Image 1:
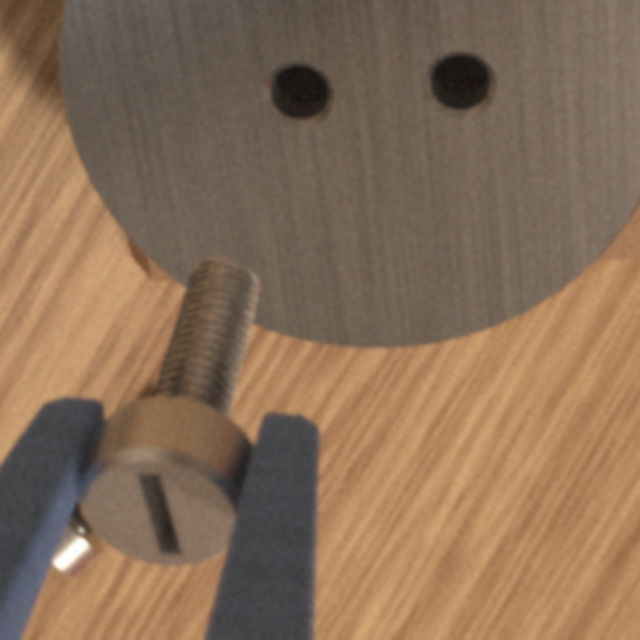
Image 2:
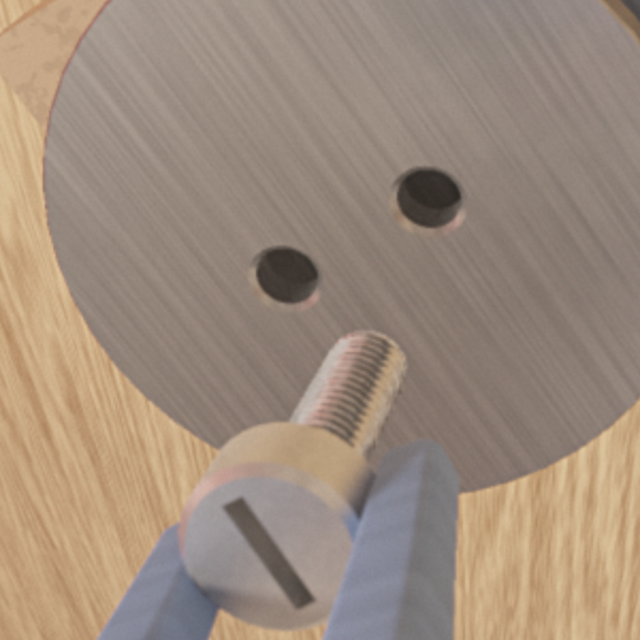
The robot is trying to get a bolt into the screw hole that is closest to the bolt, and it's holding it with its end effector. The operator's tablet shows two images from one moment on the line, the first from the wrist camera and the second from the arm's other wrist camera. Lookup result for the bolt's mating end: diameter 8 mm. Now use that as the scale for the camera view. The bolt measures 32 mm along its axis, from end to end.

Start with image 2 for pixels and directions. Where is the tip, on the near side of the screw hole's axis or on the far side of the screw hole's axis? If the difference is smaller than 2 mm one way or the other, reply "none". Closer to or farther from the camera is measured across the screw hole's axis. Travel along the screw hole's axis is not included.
near side
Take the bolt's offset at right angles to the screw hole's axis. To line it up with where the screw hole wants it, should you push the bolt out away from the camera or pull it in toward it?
Push out
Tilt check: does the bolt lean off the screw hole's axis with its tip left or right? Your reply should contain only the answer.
right
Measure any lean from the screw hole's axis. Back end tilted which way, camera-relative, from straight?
Toward the camera.
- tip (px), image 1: (225, 283)
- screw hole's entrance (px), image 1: (298, 95)
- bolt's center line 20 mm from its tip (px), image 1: (188, 414)
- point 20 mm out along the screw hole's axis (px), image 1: (277, 160)
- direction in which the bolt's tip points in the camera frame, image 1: [0.08, -0.53, 0.85]
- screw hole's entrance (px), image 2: (428, 201)
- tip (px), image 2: (368, 365)
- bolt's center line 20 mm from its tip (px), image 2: (313, 470)
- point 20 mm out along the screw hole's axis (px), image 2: (402, 279)
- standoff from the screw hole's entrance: 44 mm
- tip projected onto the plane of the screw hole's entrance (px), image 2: (433, 175)
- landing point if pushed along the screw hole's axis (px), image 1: (282, 114)
